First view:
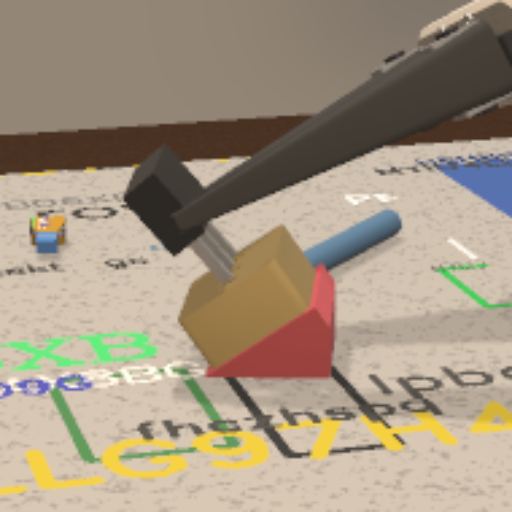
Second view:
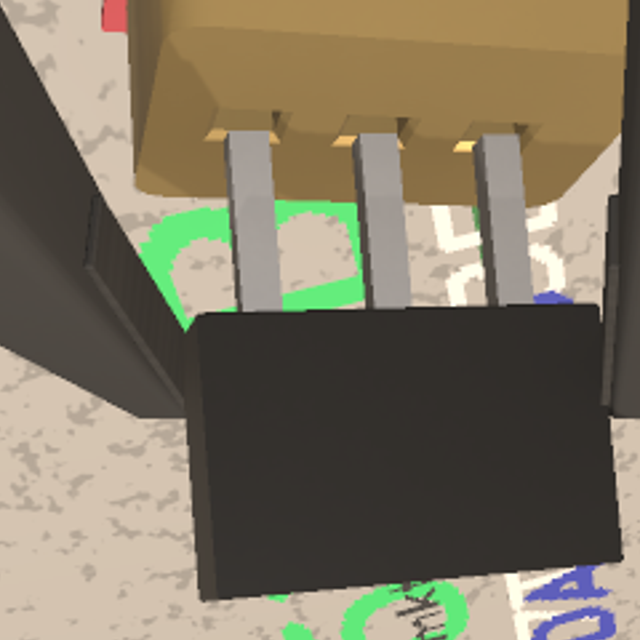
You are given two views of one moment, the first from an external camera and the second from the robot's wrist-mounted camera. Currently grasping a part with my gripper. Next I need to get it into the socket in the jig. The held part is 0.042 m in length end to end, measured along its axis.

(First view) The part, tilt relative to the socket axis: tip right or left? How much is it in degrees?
Right, 6.0 degrees
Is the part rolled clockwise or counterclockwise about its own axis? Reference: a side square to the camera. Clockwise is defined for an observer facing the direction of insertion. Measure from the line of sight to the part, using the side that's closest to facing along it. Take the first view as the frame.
Clockwise
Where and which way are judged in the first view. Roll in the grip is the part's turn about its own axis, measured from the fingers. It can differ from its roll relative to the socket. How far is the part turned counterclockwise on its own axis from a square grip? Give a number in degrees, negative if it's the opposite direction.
-20.5
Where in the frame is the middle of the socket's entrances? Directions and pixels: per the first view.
(231, 270)
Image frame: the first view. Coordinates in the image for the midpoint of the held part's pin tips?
(230, 268)
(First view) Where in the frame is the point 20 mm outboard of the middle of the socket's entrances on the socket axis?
(195, 219)
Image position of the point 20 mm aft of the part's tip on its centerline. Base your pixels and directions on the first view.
(189, 221)
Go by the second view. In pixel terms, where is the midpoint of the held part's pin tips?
(374, 138)
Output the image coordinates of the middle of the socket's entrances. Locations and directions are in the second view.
(376, 131)
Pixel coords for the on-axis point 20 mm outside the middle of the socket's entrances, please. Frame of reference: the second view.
(392, 336)
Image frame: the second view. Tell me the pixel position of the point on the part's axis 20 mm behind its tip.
(392, 348)
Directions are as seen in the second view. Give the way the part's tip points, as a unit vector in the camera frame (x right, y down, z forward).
[-0.09, -0.99, 0.08]
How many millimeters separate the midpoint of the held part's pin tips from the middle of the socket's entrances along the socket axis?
0.7 mm
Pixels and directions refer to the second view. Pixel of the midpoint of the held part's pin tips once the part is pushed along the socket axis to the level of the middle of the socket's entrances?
(373, 131)
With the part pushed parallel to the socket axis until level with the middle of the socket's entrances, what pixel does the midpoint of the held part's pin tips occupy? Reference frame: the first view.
(231, 269)
